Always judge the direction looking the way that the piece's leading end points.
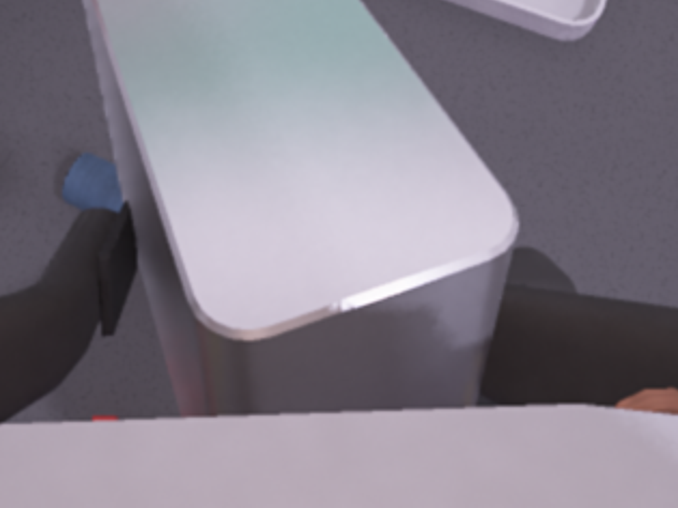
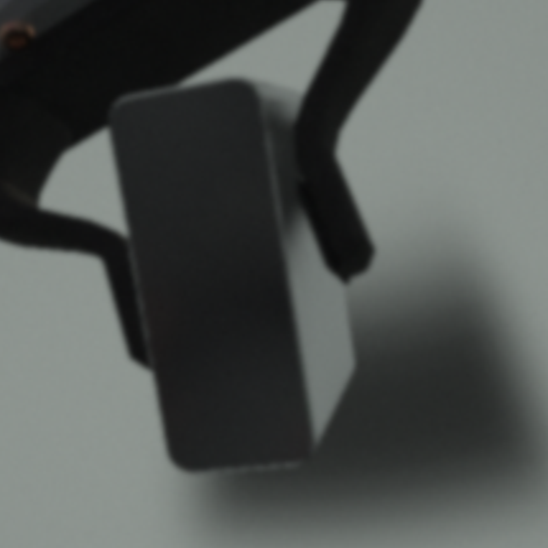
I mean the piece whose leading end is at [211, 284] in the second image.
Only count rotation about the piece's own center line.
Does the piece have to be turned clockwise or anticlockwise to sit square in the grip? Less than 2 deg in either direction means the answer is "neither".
clockwise

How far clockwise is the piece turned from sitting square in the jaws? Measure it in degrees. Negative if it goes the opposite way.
-19
